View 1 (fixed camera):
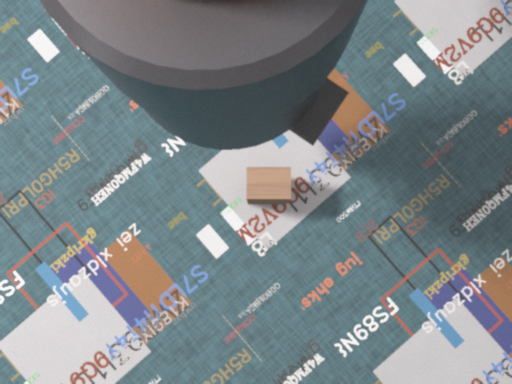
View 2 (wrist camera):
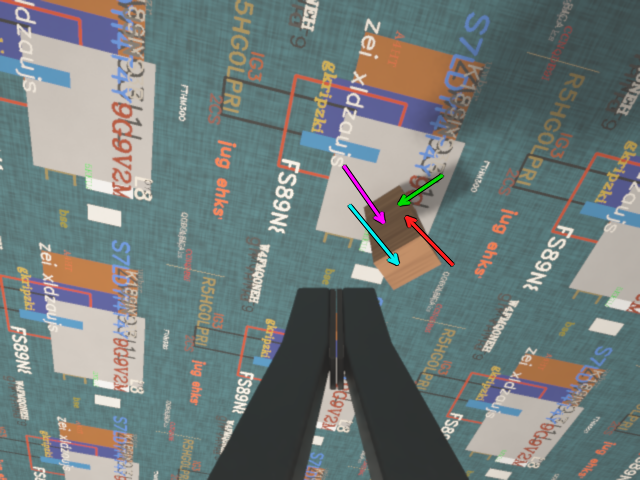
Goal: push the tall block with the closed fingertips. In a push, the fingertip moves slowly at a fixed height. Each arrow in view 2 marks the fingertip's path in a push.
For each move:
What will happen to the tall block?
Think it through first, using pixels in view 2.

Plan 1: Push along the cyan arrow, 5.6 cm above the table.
Center of mass: (396, 231)
Path: (349, 205) to (397, 263)
The push is 5.6 cm up, and the edge of the base is 1.0 cm past the center of mass.
Tipping takes table friction over about 0.2, and most tables have more.
Answer: It starts to tip over.
